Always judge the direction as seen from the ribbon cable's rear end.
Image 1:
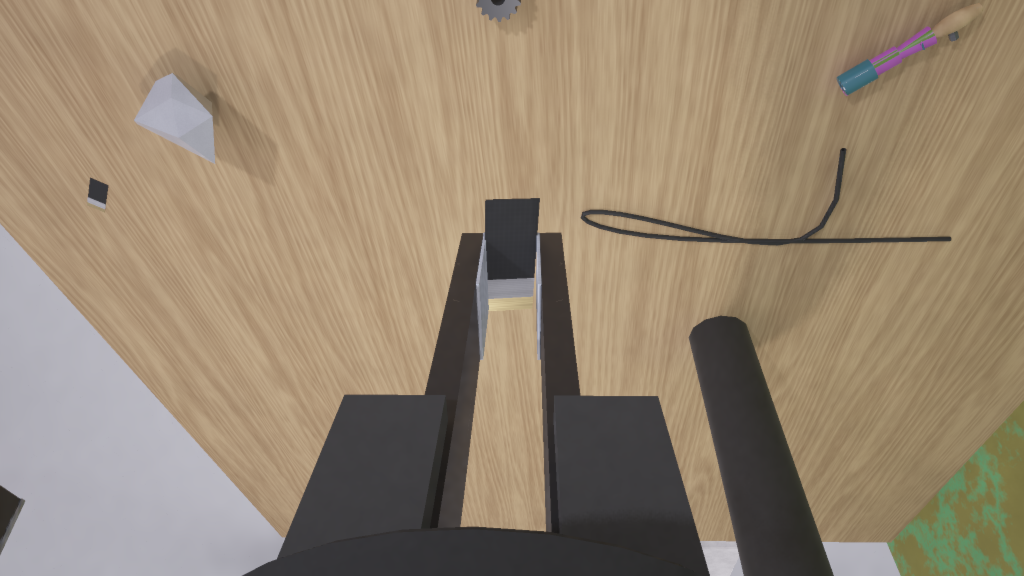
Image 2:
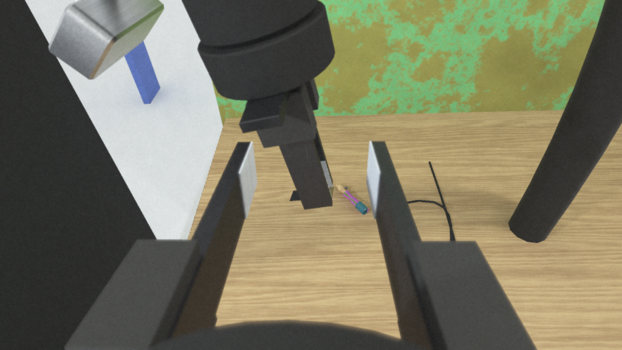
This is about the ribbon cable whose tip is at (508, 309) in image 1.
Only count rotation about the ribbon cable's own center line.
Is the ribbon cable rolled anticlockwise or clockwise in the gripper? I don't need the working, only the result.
Anticlockwise
